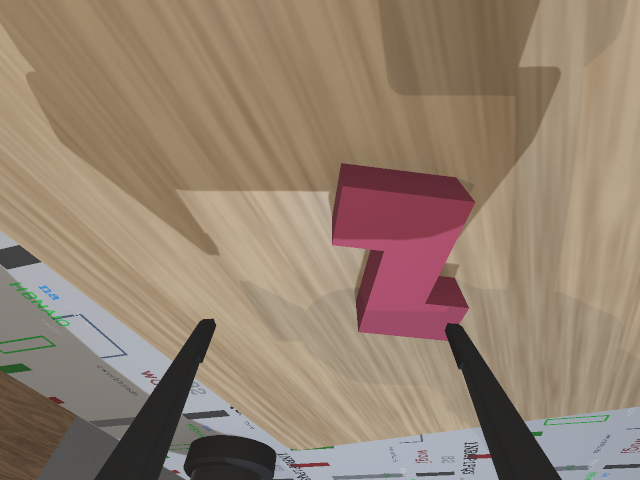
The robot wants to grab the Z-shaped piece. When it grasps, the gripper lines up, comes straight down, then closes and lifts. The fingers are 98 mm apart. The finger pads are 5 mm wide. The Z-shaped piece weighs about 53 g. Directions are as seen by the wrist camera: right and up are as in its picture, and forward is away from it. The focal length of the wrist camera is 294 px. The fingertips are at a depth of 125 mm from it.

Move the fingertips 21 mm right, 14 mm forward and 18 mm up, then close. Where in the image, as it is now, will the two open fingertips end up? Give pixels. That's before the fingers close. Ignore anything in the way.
(269, 275) and (476, 278)

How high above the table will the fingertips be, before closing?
7 mm

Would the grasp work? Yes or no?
Yes
